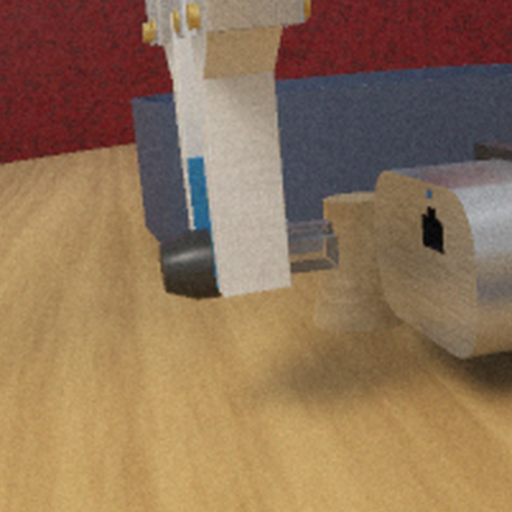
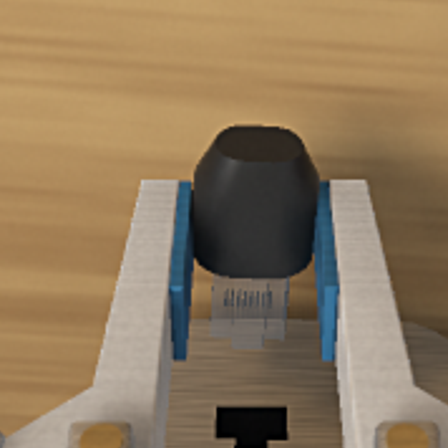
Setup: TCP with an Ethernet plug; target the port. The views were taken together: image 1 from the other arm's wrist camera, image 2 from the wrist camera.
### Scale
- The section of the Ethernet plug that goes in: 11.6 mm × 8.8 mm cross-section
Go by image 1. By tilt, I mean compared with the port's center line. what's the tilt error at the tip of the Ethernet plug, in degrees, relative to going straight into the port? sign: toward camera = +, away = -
+2°
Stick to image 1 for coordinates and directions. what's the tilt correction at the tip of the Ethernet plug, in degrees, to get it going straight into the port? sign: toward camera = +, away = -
-2°
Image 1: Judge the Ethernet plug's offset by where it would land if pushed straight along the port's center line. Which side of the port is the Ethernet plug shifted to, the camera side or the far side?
The camera side, 1.0 mm.
